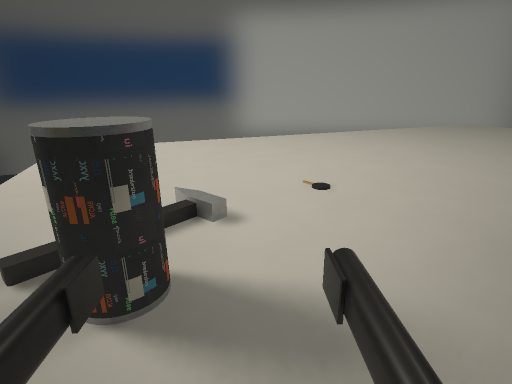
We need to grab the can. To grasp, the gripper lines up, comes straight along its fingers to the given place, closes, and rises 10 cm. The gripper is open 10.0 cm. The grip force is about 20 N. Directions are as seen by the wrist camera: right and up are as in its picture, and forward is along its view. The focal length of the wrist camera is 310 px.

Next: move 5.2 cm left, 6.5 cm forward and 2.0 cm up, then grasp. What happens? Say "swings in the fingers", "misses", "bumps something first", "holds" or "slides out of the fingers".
bumps something first

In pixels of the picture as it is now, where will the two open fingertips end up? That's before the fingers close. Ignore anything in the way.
[71, 218] and [224, 214]

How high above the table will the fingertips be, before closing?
6.0 cm
